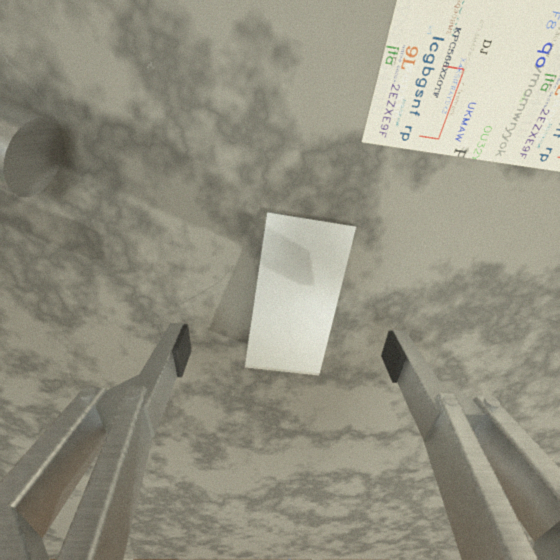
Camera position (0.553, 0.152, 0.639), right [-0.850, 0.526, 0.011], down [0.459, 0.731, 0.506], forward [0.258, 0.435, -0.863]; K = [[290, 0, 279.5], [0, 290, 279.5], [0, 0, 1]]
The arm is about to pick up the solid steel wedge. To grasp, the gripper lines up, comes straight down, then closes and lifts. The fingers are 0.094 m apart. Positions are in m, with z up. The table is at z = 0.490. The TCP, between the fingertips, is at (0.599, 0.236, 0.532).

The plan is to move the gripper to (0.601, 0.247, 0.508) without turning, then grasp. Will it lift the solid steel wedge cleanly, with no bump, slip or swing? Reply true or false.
false
